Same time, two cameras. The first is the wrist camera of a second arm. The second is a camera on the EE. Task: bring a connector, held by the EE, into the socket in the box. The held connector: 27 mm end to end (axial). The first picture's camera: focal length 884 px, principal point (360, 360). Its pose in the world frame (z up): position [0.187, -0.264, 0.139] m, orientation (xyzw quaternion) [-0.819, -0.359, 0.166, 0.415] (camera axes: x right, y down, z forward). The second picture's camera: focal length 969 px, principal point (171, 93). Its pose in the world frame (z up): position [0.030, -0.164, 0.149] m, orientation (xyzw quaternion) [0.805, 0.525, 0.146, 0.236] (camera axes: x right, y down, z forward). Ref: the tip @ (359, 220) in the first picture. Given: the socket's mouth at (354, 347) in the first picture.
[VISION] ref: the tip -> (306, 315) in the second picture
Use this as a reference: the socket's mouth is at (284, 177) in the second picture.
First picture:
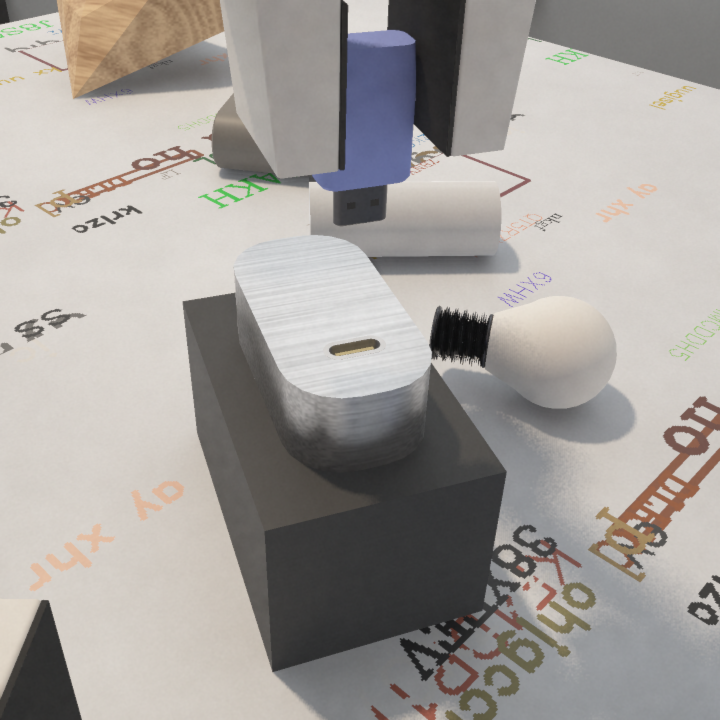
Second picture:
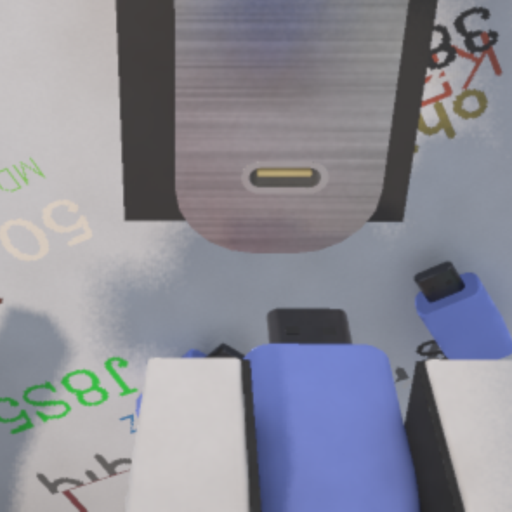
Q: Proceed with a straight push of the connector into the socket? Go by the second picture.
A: Yes. It's lined up and straight, so slide it straight in.
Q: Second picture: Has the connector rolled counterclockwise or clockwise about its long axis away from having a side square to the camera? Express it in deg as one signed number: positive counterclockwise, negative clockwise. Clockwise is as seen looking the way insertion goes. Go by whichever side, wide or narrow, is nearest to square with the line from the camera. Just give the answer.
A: -10
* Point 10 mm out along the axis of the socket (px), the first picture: (356, 296)
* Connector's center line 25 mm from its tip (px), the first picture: (364, 52)
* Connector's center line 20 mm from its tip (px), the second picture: (331, 485)
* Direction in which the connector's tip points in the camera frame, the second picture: [0.01, -0.54, 0.84]
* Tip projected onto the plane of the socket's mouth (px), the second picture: (286, 177)
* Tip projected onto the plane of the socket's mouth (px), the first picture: (355, 347)
